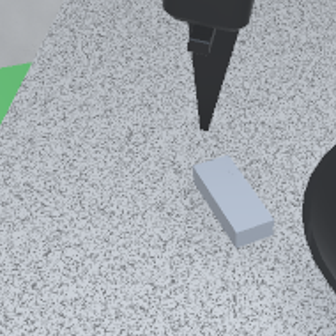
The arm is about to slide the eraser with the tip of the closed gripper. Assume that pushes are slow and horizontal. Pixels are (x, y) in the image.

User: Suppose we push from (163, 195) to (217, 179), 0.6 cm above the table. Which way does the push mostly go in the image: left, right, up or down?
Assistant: right

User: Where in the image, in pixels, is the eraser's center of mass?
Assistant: (232, 199)

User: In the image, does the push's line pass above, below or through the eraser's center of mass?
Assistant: Above it

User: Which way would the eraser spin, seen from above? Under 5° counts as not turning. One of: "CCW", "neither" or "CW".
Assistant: CW
